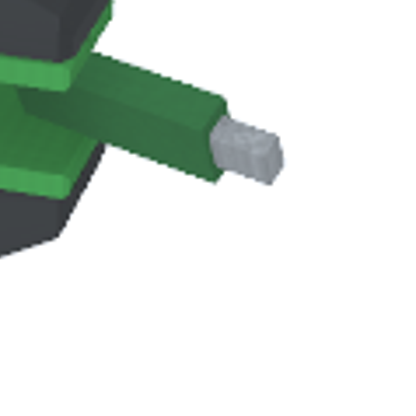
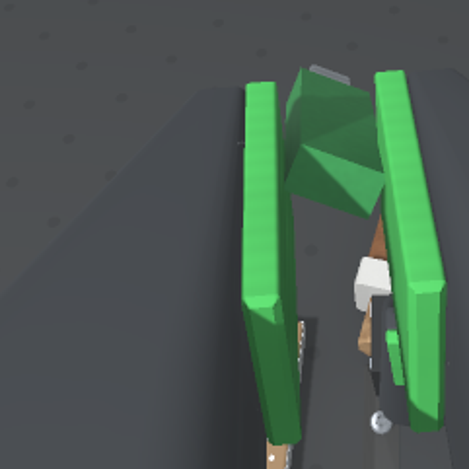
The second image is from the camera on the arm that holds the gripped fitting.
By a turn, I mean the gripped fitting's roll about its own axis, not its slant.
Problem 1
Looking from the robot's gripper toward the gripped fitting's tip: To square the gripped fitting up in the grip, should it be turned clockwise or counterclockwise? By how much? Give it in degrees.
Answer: 26° counterclockwise
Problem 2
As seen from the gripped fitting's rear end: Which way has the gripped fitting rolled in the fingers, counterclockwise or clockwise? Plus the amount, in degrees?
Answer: 26° clockwise
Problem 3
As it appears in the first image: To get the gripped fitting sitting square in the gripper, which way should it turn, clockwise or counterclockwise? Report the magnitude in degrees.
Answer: 26° clockwise
